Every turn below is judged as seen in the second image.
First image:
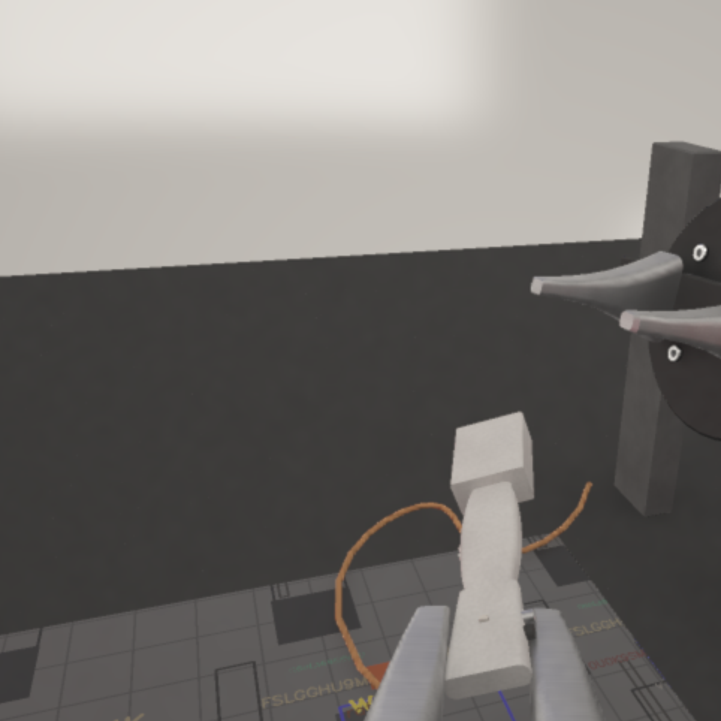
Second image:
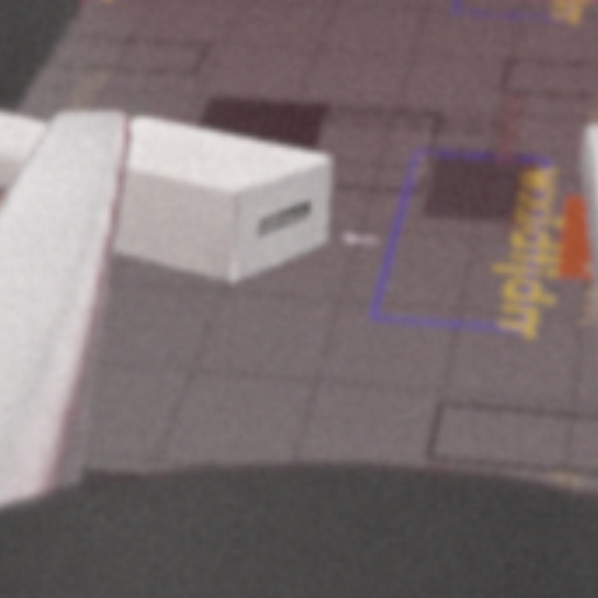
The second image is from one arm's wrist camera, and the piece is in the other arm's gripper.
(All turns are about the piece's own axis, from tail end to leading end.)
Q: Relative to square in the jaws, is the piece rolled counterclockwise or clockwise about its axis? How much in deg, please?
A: clockwise, 19°

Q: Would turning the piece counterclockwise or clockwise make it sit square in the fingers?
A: counterclockwise
